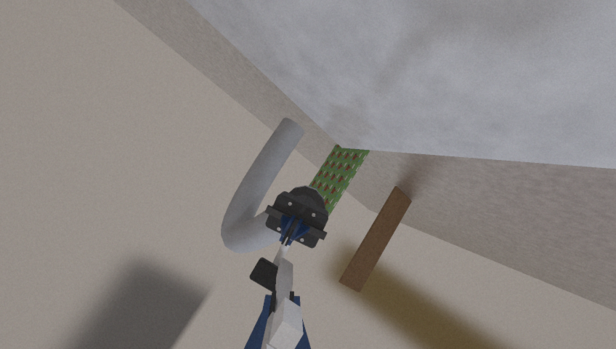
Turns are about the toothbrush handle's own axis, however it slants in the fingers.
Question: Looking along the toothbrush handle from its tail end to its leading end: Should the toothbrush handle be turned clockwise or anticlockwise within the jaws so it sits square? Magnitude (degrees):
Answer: 29° anticlockwise
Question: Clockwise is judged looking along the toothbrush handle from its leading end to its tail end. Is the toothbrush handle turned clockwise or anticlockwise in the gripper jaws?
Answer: Anticlockwise
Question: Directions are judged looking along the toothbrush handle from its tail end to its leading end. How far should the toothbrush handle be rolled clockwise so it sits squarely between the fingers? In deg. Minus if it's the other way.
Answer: -29
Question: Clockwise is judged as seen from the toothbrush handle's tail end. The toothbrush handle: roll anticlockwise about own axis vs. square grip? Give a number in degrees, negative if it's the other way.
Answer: -29
